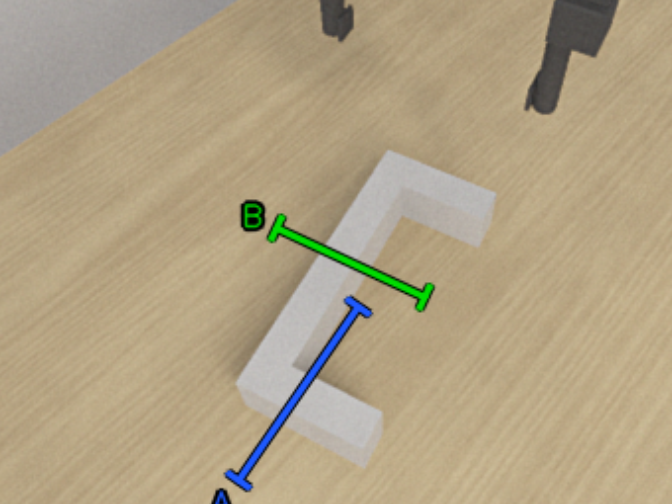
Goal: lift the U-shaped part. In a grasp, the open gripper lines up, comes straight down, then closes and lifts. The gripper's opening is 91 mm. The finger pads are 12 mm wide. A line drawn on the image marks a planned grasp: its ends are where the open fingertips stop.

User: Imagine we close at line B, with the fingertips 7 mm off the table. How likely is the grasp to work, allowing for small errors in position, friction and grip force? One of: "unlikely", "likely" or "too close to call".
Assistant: likely
